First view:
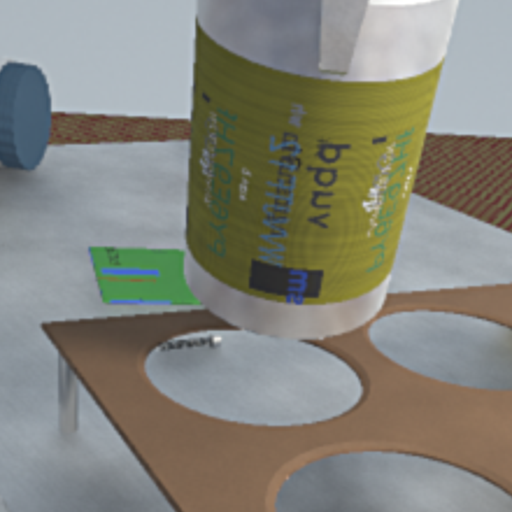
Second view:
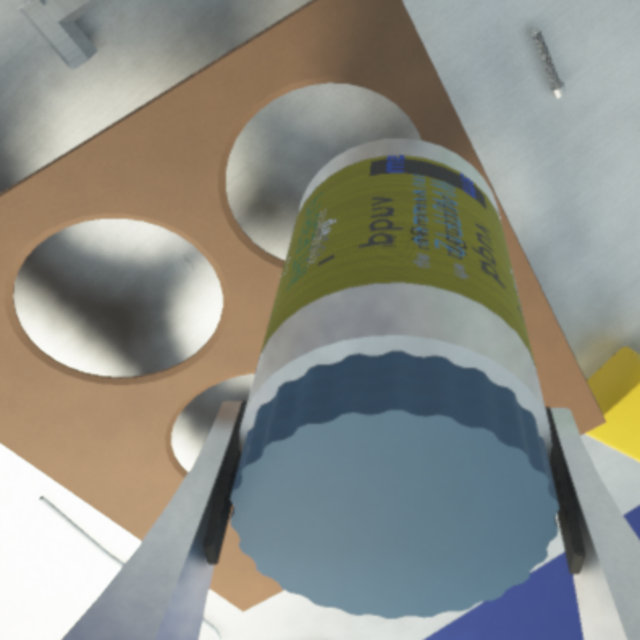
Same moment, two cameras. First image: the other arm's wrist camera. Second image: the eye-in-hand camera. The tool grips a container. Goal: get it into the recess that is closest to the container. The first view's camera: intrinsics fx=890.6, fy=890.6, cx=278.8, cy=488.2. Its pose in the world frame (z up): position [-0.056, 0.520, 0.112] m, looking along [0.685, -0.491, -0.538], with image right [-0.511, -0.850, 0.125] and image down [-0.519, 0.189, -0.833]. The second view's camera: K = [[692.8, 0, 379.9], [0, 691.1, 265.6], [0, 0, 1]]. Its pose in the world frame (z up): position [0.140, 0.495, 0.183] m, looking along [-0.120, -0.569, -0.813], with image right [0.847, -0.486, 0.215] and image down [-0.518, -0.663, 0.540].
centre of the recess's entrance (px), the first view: x=255, y=368
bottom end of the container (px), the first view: x=284, y=281
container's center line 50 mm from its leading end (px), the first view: x=313, y=86
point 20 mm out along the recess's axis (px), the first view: x=264, y=293
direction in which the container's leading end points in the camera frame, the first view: [-0.12, 0.68, 0.73]
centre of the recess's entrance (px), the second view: x=330, y=183
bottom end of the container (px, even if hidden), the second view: x=398, y=228
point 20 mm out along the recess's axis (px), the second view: x=342, y=219
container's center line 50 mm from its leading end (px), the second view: x=396, y=355
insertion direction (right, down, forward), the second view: [-0.22, -0.54, 0.81]
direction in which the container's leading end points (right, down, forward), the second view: [0.03, -0.55, 0.84]
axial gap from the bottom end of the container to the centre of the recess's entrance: 18 mm
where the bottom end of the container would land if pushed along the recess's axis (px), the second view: x=382, y=196
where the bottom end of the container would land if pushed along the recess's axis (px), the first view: x=275, y=347
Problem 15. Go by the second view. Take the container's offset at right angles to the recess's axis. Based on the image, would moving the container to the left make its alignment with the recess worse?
No
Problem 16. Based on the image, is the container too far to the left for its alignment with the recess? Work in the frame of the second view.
No
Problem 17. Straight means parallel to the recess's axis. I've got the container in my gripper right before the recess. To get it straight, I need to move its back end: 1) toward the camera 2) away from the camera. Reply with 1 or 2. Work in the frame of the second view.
2
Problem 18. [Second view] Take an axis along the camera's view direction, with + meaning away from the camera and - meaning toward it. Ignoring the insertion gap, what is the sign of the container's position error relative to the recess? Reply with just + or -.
+
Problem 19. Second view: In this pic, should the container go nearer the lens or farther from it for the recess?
Nearer
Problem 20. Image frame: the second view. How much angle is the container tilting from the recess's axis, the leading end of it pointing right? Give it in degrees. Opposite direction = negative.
13
